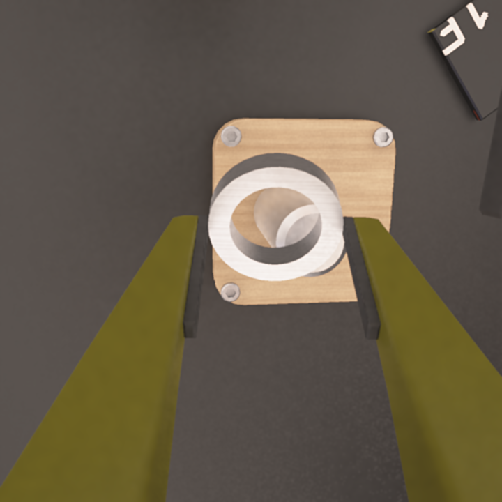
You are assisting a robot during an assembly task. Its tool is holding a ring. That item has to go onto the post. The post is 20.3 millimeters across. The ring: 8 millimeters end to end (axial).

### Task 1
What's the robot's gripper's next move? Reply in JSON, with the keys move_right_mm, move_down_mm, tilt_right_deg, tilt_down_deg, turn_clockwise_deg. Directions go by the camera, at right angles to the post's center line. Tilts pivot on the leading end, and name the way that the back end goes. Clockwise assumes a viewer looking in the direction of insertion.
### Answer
{"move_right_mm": 12.4, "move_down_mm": 10.6, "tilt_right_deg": 8, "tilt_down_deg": -20, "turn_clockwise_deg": 0}

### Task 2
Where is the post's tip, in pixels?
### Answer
(314, 243)

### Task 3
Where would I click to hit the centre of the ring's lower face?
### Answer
(274, 211)

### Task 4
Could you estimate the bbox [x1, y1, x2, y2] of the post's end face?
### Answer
[285, 213, 343, 272]

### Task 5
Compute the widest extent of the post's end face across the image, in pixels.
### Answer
61 px

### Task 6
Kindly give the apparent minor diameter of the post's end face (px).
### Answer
57 px

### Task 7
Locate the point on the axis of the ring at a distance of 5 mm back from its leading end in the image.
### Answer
(275, 221)

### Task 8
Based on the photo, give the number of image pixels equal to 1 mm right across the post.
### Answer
3.6

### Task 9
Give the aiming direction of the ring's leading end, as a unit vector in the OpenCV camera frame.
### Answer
[0.00, -0.58, 0.82]

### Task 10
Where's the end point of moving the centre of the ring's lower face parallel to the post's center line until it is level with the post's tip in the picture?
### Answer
(269, 205)

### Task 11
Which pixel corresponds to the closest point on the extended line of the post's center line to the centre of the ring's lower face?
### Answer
(322, 250)

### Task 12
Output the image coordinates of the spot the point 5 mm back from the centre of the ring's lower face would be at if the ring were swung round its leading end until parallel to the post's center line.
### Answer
(278, 215)
